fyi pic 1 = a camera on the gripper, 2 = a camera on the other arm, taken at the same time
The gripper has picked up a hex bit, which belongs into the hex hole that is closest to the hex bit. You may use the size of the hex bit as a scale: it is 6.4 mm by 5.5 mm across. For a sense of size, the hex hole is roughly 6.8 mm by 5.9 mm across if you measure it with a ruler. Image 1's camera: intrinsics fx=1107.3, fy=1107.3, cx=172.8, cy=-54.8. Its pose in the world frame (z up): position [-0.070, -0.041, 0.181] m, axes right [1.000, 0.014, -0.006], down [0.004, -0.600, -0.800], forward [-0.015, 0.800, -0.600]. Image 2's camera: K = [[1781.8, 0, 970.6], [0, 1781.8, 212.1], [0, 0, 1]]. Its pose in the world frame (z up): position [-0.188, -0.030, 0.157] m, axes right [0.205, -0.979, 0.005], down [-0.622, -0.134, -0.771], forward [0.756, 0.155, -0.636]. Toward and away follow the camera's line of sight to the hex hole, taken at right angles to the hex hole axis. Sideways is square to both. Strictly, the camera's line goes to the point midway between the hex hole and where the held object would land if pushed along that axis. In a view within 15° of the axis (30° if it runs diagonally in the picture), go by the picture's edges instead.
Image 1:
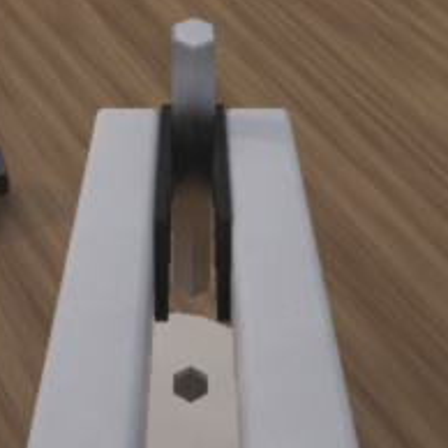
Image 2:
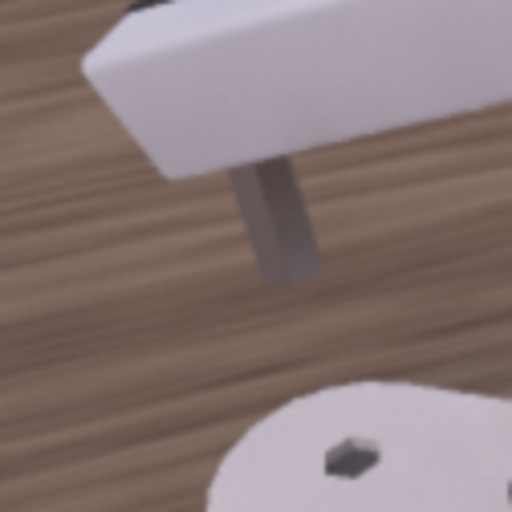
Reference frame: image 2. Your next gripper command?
It's lined up and straight, so slide it straight in.
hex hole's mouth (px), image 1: (190, 384)
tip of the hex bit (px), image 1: (191, 282)
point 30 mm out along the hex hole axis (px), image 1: (191, 273)
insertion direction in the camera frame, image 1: [0.01, 0.80, 0.60]
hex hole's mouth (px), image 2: (352, 457)
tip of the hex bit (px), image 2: (293, 269)
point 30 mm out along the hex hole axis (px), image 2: (288, 252)
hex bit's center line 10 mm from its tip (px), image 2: (268, 192)
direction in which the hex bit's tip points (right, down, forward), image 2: [0.00, 0.77, 0.63]
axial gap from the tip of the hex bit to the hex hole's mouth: 28 mm
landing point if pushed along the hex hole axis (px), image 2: (352, 457)
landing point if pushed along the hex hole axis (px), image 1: (190, 384)
